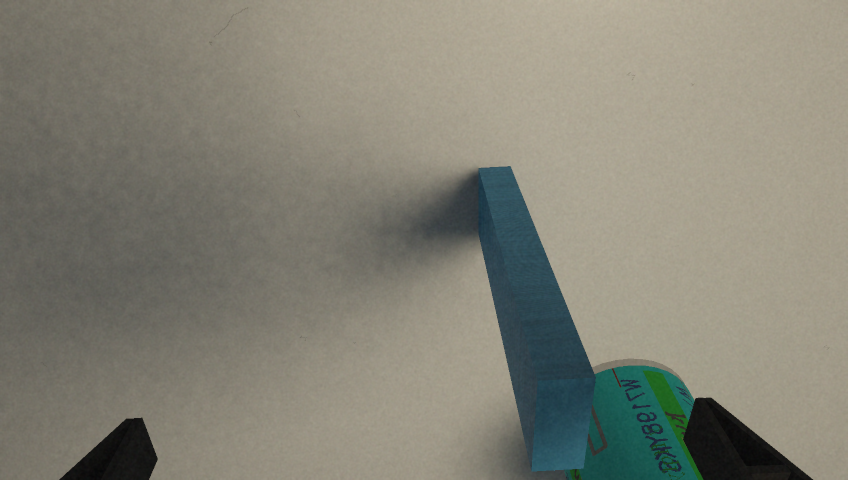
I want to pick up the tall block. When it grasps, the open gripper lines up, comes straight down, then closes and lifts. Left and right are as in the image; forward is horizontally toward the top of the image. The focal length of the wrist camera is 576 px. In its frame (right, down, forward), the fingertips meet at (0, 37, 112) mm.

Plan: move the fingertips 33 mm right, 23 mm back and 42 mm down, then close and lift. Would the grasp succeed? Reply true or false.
true
